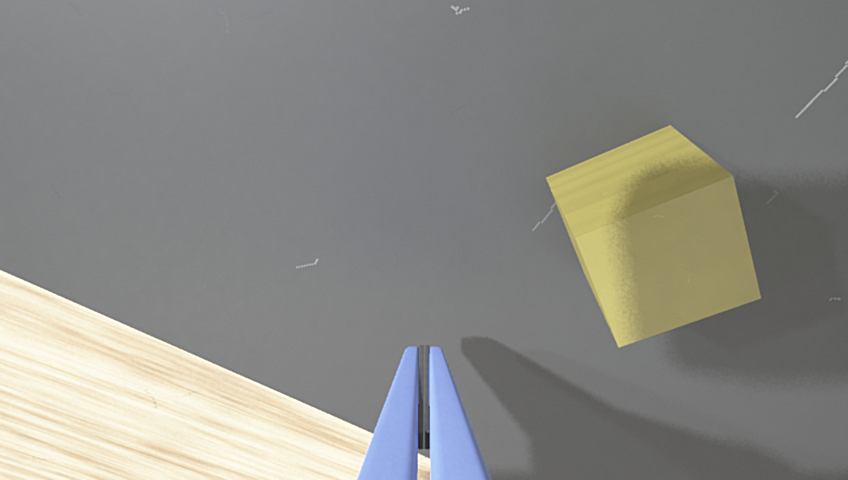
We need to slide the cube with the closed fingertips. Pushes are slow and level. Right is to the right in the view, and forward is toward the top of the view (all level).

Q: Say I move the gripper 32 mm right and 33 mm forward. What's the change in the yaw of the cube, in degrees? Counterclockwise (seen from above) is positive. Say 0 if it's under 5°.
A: -33
